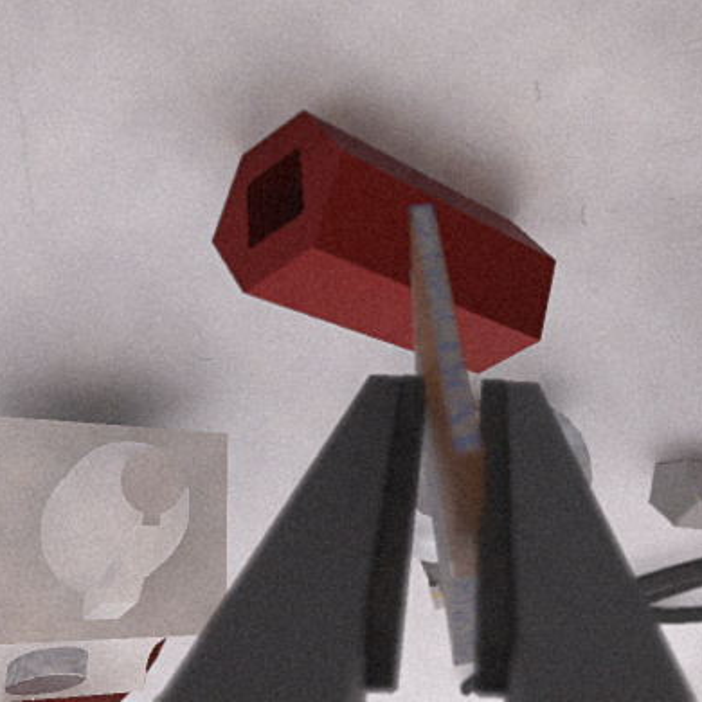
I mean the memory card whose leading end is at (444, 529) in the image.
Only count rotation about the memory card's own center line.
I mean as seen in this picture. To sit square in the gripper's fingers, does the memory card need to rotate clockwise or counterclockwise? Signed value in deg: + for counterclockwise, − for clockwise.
-12

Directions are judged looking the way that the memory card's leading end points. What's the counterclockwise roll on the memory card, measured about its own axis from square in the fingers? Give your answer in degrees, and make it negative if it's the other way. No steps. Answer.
+12

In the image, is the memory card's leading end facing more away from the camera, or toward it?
away

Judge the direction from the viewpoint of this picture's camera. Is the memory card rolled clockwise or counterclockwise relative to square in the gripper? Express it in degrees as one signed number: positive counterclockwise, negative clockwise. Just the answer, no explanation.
+12
